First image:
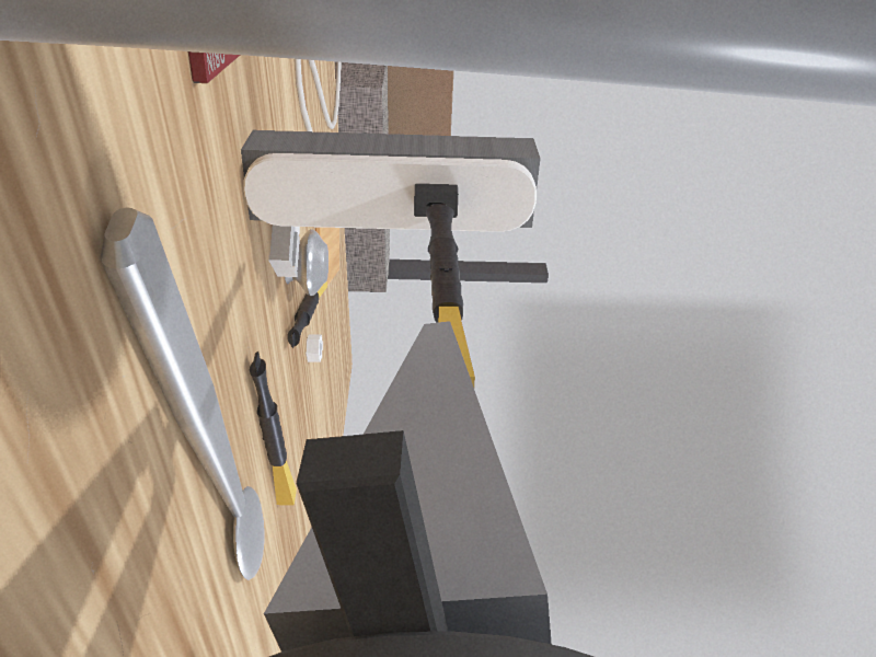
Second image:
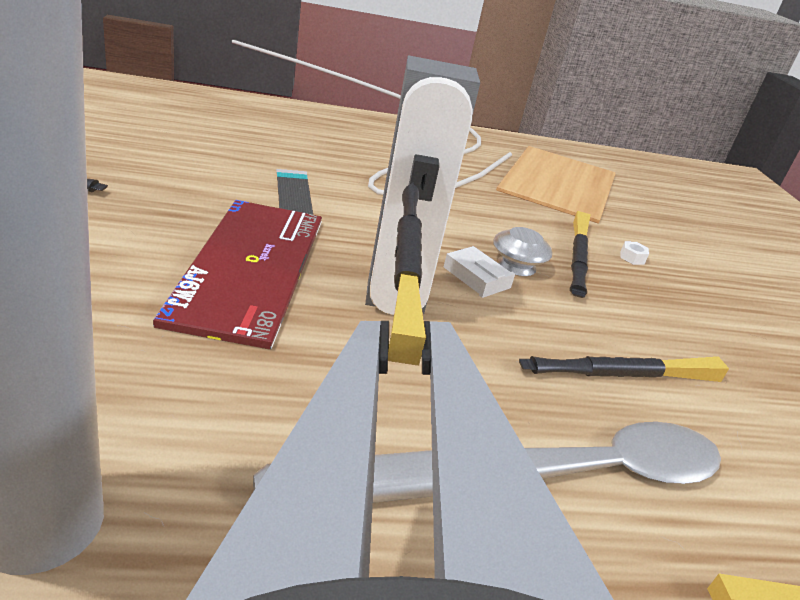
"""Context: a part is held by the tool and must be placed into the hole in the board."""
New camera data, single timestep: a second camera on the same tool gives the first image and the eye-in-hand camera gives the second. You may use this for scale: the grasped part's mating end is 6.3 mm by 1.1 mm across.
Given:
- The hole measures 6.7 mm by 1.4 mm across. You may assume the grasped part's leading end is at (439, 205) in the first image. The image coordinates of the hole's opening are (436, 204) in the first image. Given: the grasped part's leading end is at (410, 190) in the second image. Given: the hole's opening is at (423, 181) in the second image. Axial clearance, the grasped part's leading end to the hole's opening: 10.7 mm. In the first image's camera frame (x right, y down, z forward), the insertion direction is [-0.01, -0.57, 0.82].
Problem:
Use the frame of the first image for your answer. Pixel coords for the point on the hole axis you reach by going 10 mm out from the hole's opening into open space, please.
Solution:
(436, 218)
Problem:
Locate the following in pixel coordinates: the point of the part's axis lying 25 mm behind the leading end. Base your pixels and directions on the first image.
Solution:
(442, 243)
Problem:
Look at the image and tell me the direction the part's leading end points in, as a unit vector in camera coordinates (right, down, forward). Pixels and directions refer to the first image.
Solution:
[-0.03, -0.56, 0.83]
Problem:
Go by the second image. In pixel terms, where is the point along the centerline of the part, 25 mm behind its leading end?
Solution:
(409, 221)
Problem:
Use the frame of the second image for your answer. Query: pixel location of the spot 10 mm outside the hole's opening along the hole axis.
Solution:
(423, 193)
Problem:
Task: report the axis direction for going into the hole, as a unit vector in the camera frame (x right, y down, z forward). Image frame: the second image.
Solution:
[0.02, -0.56, 0.83]
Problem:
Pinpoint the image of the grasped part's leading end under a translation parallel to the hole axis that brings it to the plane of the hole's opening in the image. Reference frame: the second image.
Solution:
(410, 177)
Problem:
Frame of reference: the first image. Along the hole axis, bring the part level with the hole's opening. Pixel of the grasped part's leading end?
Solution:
(438, 191)
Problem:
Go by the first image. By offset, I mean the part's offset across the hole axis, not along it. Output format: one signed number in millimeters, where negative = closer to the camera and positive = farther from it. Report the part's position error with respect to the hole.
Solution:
-5
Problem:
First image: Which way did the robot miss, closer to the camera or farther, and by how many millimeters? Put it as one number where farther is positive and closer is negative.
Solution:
-5 mm
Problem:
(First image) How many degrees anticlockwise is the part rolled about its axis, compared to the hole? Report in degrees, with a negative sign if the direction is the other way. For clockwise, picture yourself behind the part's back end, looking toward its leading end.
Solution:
+1
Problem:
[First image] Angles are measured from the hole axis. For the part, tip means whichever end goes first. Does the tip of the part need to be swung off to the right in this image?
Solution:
Yes.
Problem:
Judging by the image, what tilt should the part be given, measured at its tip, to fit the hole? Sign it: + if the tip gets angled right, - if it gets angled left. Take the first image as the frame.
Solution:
2°
